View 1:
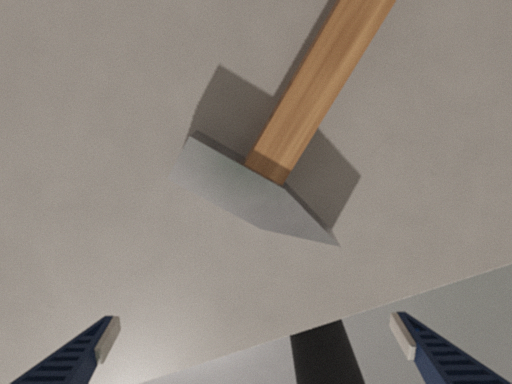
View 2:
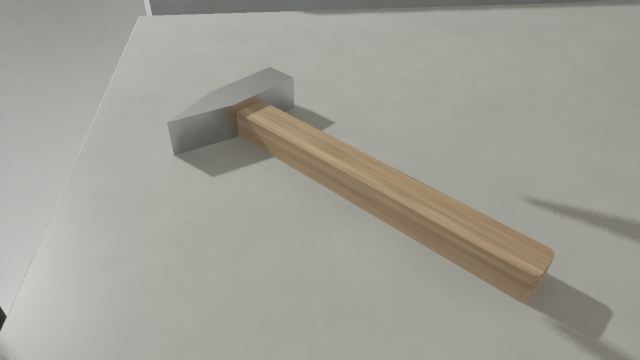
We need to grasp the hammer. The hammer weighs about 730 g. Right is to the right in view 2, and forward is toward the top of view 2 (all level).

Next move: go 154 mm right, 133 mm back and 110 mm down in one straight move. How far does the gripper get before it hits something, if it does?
All the way
